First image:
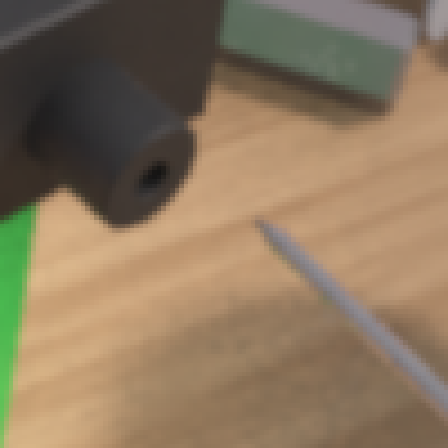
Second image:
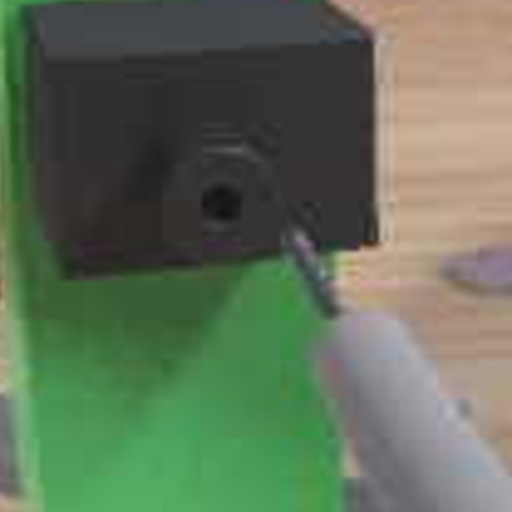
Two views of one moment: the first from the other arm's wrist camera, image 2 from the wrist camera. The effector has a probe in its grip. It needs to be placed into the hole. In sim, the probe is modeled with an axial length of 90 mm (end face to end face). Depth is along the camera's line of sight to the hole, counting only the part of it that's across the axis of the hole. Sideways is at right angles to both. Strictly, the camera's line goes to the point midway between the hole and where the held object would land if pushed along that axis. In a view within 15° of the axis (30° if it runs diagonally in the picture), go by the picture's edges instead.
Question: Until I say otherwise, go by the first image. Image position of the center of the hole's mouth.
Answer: x=152, y=180
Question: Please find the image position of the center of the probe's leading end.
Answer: x=255, y=219
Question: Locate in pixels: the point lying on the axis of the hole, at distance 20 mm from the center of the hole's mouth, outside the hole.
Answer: x=293, y=304
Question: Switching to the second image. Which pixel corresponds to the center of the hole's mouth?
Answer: x=221, y=206
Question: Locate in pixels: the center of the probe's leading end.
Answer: x=286, y=229
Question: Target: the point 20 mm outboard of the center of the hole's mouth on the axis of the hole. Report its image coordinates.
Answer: x=271, y=276
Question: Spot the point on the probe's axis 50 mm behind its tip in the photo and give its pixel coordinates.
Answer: x=411, y=439
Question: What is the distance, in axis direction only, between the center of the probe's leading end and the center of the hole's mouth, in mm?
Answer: 10.3 mm
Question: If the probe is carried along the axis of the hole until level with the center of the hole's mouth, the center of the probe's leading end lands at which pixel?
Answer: x=259, y=196
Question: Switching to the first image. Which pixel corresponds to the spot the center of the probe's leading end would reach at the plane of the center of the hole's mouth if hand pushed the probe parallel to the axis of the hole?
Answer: x=184, y=158
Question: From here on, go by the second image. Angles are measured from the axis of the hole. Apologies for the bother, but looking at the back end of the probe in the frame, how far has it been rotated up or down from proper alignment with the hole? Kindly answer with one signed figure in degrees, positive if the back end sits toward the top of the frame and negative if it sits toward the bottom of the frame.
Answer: +3.0°
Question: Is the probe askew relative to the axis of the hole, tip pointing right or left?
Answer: Right
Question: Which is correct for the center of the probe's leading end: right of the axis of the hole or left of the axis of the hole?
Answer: Right
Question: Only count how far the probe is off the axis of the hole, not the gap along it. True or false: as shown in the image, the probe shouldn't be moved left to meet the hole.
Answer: False
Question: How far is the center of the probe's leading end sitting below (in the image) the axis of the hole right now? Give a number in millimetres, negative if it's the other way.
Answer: -0.7
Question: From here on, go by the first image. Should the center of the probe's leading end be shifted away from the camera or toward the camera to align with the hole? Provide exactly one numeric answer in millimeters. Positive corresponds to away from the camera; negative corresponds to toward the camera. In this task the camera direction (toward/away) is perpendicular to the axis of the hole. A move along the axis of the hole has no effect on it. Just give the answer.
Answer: -2.1
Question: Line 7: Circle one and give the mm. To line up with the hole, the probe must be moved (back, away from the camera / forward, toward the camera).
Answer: Forward, toward the camera, 2.1 mm
